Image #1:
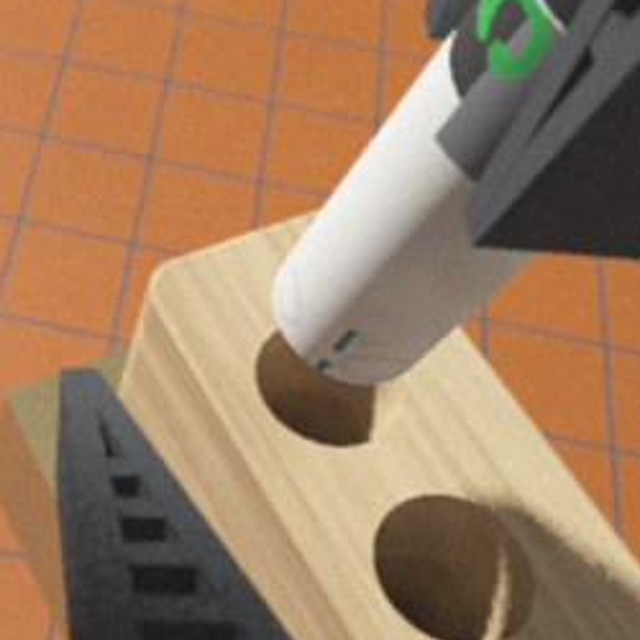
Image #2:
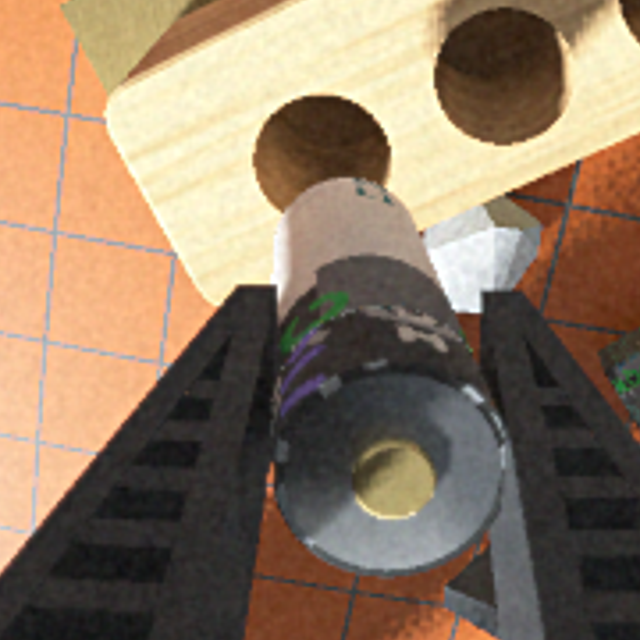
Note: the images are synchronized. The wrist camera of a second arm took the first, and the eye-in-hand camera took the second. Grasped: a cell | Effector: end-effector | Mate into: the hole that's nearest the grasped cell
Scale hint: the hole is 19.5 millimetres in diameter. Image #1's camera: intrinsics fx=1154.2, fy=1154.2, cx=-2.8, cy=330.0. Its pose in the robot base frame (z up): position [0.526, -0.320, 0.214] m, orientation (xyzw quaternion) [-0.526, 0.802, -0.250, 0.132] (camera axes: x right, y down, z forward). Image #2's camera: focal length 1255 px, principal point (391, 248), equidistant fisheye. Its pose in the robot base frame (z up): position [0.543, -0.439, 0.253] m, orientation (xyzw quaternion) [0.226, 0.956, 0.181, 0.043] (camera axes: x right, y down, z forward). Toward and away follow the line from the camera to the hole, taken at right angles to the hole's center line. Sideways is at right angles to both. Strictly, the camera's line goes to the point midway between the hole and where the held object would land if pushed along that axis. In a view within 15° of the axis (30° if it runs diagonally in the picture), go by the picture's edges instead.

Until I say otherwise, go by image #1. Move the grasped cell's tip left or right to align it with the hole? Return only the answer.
right
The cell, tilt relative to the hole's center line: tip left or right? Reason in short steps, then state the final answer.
Tip at (349, 312)
30 mm back along its center line: (488, 157)
If it were straight, that would be at (449, 131)
The difference has a component of 46.6 px right
At about 11.42 px/mm, that's 46.6 / 11.42 = 4.1 mm
Its tail end leans asin(4.1 / 30) = 8° that way, so its tip points left
Answer: left
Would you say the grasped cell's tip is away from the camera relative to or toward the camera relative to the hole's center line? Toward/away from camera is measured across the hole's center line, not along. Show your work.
Image #1: tip at (349, 312), hole at (328, 381)
Image #2: tip at (346, 249), hole at (322, 161)
Let g be the gap along the axis, d the offset away from image #1's camera, and s the offset to the right in image #1
s ≈ -1.9 mm
In image #1 it looks 7.9 mm out along the axis: 0.58 g + 0.82 d + 0.01 s = 7.9
In image #2 it looks 4.9 mm across the axis (right is positive): -0.94 d + 0.34 s = 4.9
Solving: g = 22.0 mm, d = -5.9 mm
Answer: toward
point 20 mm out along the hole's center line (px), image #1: (378, 295)
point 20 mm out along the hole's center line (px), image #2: (314, 209)
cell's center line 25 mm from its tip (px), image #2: (359, 311)
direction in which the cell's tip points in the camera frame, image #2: [-0.09, -0.26, 0.96]
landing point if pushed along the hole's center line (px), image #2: (351, 192)
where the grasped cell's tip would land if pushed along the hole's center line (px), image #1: (297, 406)
